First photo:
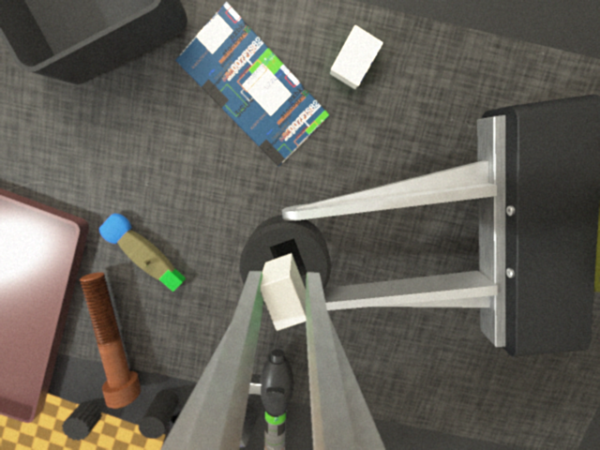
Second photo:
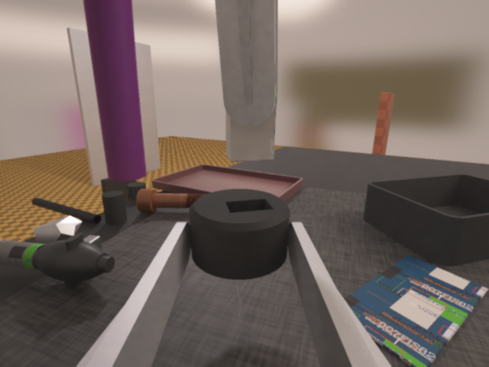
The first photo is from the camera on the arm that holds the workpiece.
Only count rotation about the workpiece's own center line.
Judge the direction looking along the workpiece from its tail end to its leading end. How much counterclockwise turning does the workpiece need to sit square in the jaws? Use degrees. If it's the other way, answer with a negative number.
-22
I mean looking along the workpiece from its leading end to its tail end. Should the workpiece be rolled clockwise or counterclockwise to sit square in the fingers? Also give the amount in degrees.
22° counterclockwise
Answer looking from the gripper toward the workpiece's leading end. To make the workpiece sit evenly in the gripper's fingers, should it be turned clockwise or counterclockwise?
Clockwise
